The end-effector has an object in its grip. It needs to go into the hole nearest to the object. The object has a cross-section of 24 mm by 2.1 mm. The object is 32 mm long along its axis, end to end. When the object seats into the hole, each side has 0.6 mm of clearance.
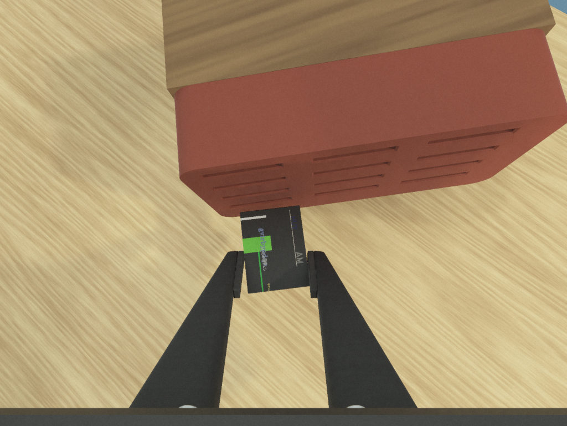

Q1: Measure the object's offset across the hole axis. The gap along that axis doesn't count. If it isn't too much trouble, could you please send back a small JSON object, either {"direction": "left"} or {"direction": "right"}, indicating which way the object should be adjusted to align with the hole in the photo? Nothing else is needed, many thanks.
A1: {"direction": "left"}
